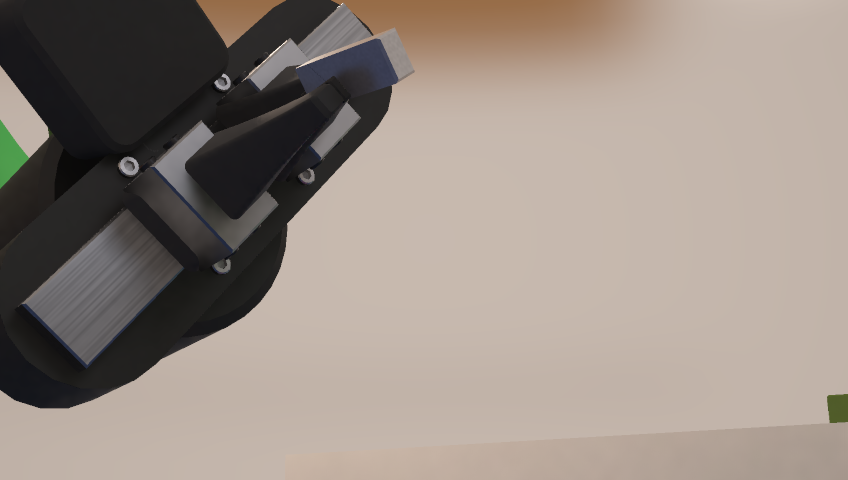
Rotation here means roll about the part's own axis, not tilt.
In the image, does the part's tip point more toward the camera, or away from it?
toward

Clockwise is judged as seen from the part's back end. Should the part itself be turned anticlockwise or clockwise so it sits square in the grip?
clockwise
